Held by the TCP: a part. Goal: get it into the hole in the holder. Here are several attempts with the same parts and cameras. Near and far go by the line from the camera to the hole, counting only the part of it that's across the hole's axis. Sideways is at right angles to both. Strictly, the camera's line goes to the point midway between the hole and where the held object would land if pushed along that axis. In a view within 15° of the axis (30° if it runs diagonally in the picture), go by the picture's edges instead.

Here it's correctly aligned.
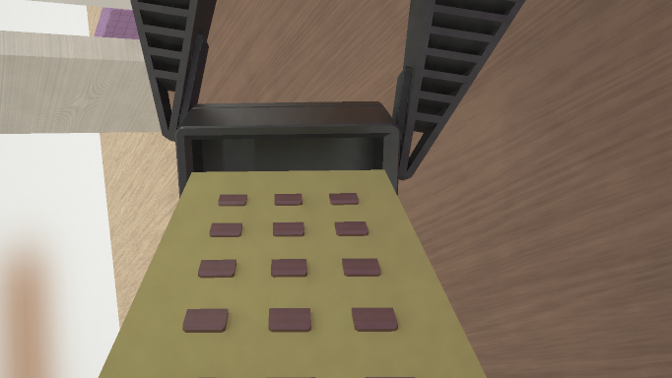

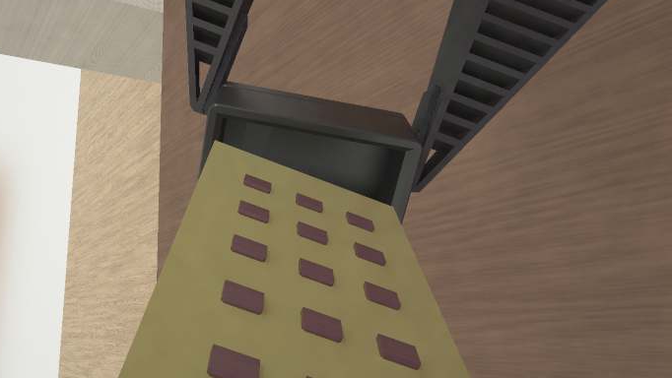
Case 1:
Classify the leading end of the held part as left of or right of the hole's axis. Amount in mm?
left, 4 mm
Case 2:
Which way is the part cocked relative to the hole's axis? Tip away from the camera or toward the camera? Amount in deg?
away, 3 degrees
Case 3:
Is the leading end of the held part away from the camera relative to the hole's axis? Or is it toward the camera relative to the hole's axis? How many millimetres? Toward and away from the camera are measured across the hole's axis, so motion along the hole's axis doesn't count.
toward, 1 mm
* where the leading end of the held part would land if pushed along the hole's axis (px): (289, 177)

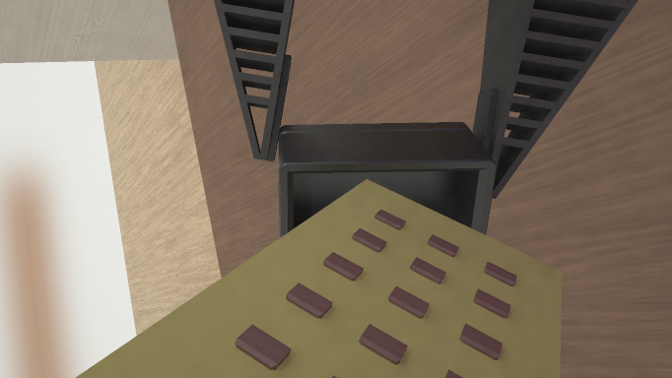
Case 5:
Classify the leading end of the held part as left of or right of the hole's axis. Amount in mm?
right, 9 mm
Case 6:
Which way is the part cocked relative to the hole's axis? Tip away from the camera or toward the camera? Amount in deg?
away, 24 degrees
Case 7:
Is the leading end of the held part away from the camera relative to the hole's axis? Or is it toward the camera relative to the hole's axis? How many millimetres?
toward, 2 mm
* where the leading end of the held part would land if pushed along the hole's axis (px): (415, 199)

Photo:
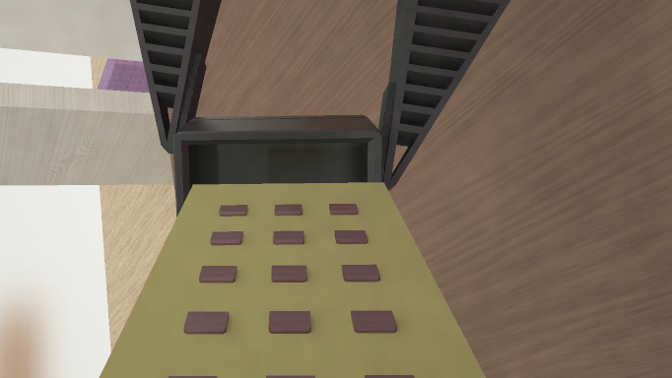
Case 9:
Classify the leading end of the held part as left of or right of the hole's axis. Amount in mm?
right, 2 mm
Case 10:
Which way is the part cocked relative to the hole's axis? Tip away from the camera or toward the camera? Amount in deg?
toward, 3 degrees
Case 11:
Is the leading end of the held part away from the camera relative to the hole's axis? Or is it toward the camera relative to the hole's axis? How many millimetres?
away, 1 mm
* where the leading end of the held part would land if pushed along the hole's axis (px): (288, 195)

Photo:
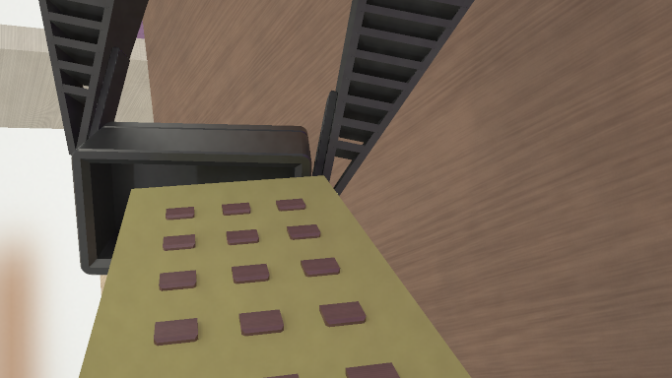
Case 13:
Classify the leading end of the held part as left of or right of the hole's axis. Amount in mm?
right, 8 mm
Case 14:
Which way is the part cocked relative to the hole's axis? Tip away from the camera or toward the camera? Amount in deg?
away, 4 degrees
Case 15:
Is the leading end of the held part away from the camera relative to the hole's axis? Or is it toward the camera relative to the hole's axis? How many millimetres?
toward, 3 mm
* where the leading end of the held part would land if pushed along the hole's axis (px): (232, 214)

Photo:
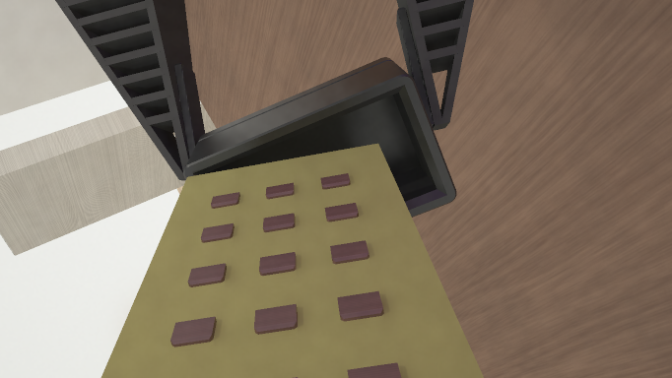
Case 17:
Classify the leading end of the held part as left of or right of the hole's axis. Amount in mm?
left, 7 mm
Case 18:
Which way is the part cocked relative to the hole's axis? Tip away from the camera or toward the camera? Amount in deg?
toward, 2 degrees
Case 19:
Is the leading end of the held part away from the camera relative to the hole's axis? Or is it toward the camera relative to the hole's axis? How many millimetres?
away, 2 mm
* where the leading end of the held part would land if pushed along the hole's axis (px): (289, 196)

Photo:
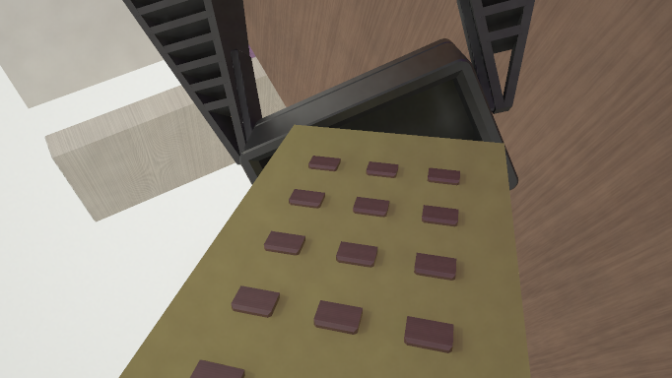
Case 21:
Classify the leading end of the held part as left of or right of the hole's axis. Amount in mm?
right, 3 mm
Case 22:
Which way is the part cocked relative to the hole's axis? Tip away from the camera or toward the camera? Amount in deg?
toward, 4 degrees
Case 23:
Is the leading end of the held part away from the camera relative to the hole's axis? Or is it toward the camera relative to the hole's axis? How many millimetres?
toward, 1 mm
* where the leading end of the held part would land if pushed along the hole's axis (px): (391, 163)

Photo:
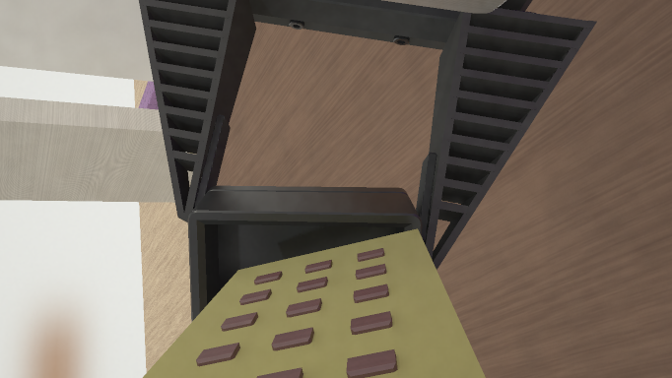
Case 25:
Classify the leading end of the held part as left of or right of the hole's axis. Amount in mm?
right, 8 mm
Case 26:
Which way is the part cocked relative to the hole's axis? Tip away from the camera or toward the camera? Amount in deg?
away, 8 degrees
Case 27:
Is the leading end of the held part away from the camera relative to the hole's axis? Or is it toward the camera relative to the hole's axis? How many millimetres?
away, 1 mm
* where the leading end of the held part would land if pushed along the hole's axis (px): (336, 283)
